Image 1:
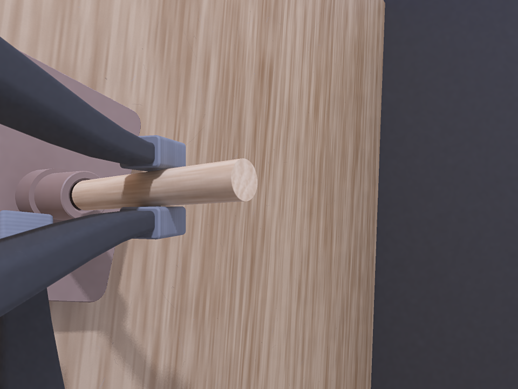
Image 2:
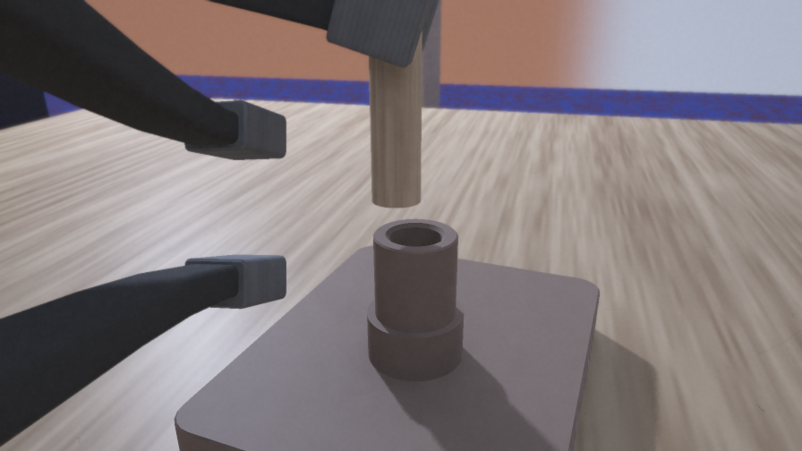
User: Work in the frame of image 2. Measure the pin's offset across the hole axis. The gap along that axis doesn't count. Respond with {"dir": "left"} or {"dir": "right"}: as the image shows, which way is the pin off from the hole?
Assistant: {"dir": "left"}
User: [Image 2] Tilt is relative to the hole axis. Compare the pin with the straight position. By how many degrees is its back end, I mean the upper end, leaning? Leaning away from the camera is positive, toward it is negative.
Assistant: +3°
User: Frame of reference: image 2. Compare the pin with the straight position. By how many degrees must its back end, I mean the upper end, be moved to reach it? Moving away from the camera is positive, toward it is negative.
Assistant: -3°
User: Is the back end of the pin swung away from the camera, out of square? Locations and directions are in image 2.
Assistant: Yes
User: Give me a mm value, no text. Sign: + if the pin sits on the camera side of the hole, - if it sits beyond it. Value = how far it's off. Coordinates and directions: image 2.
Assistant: -0.7
